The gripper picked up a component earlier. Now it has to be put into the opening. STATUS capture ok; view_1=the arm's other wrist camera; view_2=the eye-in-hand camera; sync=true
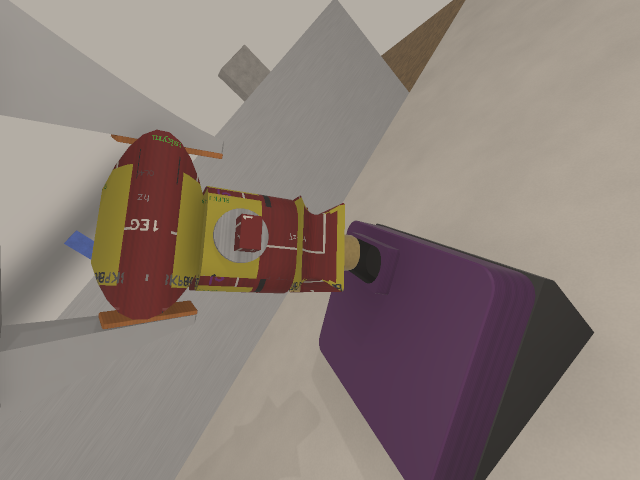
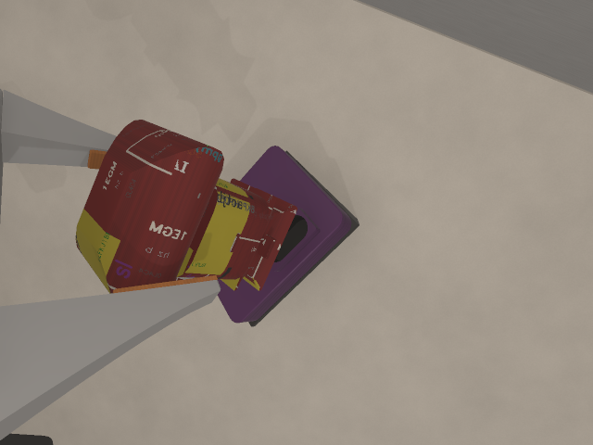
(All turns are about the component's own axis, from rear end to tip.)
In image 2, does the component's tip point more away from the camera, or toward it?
away

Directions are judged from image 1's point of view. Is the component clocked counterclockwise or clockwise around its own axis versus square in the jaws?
counterclockwise

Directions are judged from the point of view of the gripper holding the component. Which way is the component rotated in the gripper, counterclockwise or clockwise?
counterclockwise

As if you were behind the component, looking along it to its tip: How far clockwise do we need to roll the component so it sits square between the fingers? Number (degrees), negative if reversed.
29
